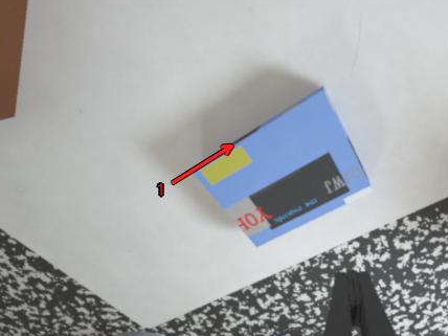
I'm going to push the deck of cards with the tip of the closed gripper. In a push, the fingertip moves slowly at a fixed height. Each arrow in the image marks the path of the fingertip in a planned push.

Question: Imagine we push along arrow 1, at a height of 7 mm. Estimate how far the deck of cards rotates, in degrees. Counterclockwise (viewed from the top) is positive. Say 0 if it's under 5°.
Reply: -23
